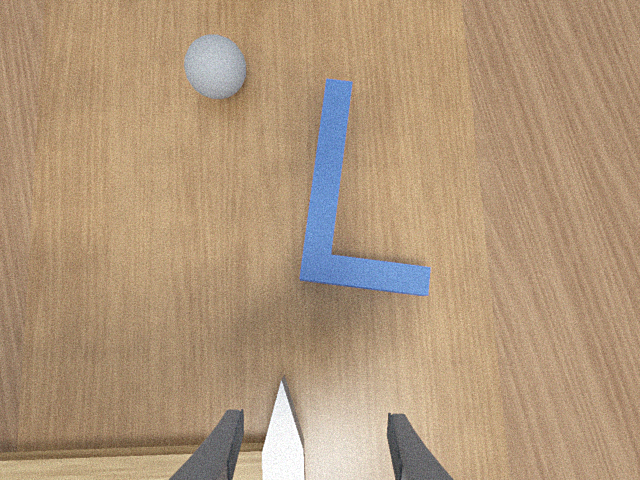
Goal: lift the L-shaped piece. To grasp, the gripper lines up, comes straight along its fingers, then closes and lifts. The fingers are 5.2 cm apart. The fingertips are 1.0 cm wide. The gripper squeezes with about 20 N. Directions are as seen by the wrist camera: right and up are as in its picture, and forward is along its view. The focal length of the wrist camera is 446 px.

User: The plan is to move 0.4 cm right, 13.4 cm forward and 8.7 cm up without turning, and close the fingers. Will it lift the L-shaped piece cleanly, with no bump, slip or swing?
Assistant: Yes.

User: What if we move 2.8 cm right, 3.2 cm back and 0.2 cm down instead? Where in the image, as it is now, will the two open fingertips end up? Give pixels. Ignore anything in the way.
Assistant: (320, 470) and (498, 474)

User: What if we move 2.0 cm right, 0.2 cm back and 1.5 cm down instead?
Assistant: (299, 465) and (444, 468)

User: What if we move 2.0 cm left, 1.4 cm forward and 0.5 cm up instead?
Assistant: (198, 392) and (330, 396)

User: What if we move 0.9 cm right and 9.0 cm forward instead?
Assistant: (286, 355) and (378, 358)

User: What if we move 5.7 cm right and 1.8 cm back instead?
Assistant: (411, 442) and (572, 446)

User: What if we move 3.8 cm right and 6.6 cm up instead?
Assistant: (348, 239) and (491, 242)

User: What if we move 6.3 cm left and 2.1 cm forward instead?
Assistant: (97, 400) and (224, 403)

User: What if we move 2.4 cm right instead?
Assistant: (311, 420) and (454, 423)
